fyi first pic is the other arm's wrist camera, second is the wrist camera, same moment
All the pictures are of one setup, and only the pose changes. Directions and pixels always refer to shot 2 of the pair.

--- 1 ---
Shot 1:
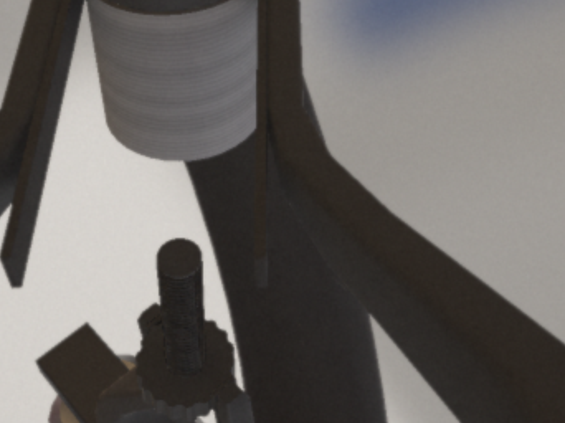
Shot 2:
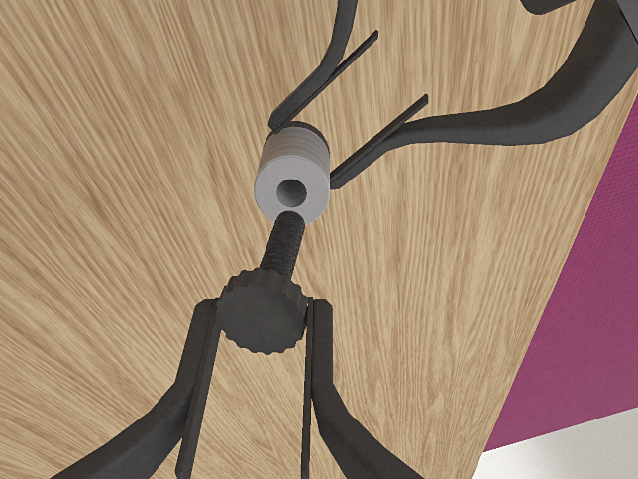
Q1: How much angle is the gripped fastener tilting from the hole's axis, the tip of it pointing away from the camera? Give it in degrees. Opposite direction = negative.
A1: -3
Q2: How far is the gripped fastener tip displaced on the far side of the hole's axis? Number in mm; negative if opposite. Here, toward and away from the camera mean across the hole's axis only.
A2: -3.8
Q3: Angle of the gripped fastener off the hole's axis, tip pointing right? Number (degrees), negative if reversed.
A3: 6
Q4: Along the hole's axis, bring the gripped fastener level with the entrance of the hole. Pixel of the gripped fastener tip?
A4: (295, 178)

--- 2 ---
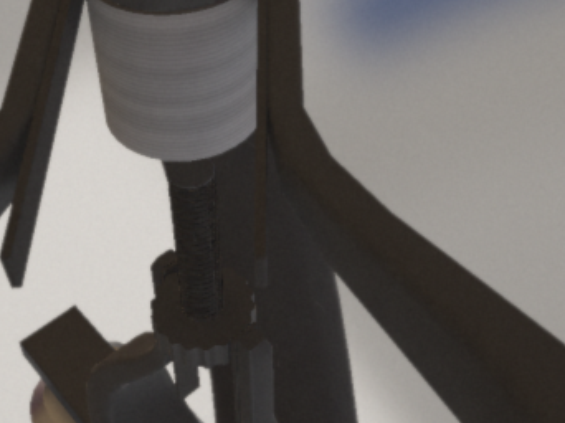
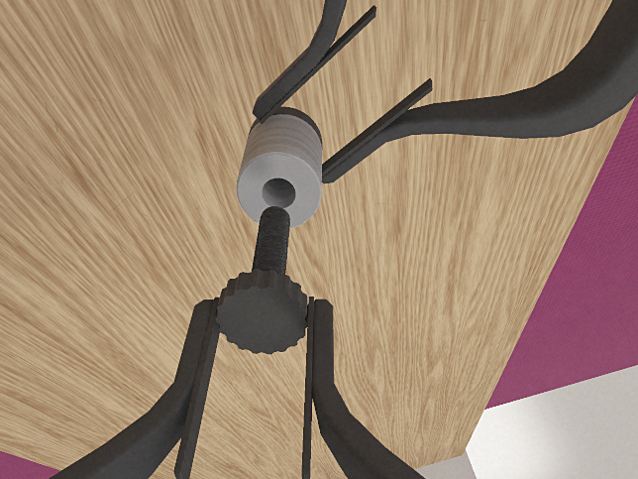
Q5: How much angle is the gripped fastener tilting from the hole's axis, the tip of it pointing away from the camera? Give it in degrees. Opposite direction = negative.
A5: 0
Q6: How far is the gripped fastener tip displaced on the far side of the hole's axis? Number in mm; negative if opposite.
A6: 0.0
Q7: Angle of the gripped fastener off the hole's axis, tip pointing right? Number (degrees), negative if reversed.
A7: 0
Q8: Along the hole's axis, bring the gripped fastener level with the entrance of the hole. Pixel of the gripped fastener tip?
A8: (278, 193)
